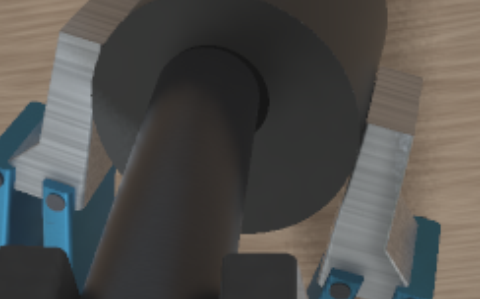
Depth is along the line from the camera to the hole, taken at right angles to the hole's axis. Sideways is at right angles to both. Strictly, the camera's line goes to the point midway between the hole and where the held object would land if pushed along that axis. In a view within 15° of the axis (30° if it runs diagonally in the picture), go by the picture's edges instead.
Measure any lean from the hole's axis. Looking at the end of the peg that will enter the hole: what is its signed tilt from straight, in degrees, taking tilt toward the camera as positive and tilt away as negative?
-4.6°
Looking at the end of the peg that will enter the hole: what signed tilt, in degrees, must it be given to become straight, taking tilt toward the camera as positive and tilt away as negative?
4.6°
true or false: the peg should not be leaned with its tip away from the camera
true
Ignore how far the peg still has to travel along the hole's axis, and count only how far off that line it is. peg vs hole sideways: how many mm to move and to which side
1.2 mm, right
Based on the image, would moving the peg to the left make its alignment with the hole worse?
Yes
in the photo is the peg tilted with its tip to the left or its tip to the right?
left
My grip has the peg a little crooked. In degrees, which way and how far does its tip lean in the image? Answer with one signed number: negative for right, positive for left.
7.4°
